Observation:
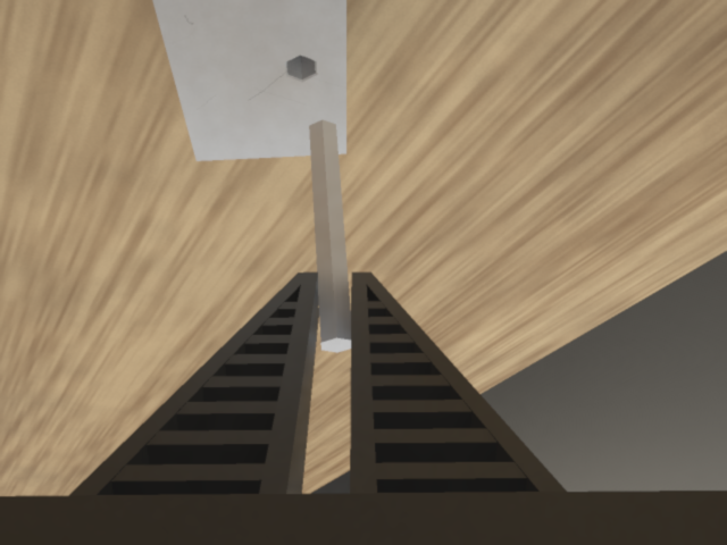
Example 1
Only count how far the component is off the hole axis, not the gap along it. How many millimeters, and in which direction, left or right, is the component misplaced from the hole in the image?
4.9 mm, right

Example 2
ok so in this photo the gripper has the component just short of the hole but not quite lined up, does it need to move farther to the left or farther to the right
farther to the left

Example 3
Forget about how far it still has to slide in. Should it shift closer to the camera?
No

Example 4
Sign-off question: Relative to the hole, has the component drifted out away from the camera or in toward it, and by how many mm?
In toward the camera, 1.5 mm

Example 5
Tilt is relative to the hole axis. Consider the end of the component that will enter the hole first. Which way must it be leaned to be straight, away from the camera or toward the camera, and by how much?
Away from the camera, 2.3°

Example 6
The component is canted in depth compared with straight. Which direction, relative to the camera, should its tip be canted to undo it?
Away from the camera
